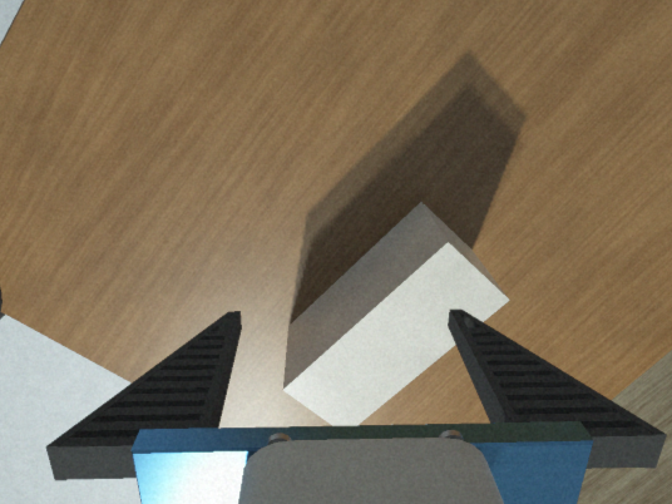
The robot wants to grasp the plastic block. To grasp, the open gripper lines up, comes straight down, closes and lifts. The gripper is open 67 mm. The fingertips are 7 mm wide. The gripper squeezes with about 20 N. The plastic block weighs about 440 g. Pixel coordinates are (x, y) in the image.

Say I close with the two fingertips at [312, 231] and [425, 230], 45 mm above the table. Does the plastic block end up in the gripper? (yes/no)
no
